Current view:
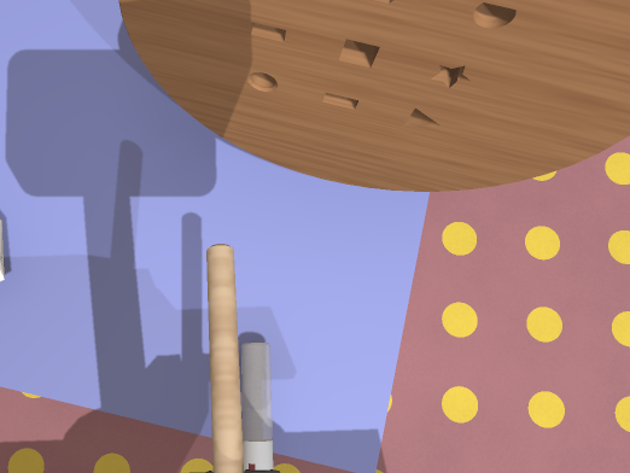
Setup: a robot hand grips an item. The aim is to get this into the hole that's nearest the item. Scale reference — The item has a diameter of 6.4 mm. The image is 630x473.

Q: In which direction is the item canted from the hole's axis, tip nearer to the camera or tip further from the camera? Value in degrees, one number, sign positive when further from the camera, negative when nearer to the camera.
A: 10

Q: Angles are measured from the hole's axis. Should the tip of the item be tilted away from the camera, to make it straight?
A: No

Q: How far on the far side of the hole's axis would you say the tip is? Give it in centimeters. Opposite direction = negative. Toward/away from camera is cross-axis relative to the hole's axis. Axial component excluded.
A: -0.4

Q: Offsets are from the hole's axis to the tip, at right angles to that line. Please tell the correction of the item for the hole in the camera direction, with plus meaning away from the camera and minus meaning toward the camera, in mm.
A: +4 mm

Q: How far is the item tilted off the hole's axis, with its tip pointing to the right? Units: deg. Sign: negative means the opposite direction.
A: -16

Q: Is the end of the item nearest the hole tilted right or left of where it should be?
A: left

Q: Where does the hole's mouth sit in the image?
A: (262, 82)

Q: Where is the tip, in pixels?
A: (220, 248)

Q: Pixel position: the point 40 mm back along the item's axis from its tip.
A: (226, 422)

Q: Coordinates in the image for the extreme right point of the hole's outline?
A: (275, 85)

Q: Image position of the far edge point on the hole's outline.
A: (260, 89)

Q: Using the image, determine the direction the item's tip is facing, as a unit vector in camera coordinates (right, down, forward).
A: [-0.04, -0.96, 0.27]

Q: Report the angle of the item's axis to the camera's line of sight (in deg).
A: 66°

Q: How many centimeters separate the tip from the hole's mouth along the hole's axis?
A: 4.5 cm

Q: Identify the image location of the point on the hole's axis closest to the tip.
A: (215, 251)

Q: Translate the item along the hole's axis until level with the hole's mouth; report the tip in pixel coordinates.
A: (268, 74)
